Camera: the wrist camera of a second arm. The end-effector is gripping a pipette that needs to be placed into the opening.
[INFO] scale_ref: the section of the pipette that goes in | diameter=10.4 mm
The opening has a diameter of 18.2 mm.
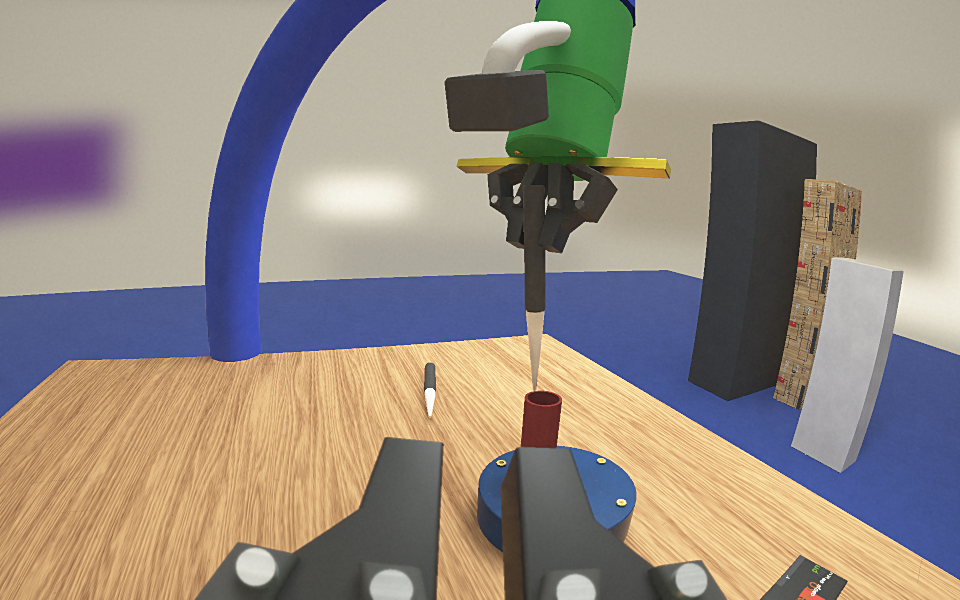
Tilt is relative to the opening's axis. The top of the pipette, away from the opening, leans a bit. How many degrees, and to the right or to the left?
3° to the left
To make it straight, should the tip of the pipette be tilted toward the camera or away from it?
The tip should be tilted 3° toward the camera.
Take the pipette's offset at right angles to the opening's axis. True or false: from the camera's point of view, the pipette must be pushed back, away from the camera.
False
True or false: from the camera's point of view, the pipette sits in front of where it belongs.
False
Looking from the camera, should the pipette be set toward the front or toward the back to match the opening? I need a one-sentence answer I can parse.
It should be set toward the front.
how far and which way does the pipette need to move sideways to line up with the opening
5 mm right
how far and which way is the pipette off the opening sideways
5 mm left
